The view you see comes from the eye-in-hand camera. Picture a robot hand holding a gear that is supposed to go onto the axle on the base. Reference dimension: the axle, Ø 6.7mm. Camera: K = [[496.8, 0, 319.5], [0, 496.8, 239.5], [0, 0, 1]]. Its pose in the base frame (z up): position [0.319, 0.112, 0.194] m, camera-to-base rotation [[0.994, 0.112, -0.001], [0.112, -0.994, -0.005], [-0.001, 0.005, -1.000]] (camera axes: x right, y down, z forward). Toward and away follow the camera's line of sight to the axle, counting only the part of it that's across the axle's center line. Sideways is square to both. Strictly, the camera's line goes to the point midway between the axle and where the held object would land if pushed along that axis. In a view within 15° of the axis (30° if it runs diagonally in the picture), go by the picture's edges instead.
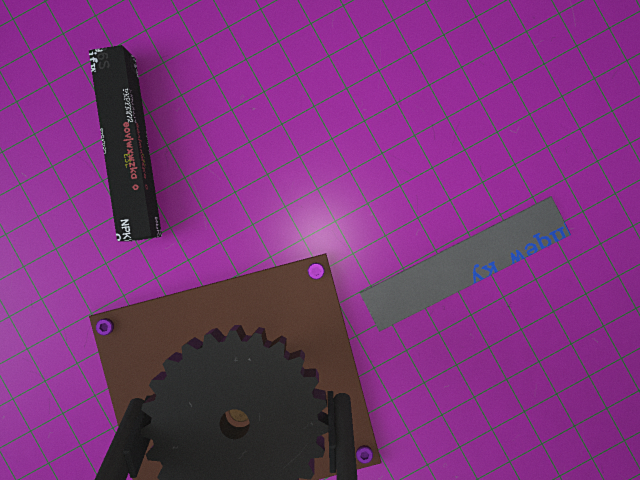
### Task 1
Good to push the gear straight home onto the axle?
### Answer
Yes. It's lined up and straight, so slide it straight on.

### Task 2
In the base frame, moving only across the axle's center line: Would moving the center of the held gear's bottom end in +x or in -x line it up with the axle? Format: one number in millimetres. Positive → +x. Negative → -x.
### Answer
0.0

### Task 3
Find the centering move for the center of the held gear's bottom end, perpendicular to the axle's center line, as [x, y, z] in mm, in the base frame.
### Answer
[0.0, 0.3, 0.0]

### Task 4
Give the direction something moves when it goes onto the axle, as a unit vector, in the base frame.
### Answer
[0.00, 0.00, -1.00]

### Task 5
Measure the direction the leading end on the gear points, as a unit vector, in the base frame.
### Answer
[0.00, 0.00, -1.00]

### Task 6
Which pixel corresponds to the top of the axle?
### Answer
[240, 410]

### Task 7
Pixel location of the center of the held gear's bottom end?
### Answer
[239, 413]

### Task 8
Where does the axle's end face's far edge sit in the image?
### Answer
[236, 419]

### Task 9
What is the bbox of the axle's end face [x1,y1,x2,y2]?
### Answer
[229, 399, 251, 420]

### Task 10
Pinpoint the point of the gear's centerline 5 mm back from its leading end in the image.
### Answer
[236, 420]

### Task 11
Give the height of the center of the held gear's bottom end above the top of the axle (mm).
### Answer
1.3 mm

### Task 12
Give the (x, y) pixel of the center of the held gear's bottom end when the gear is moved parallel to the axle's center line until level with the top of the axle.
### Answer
[240, 411]
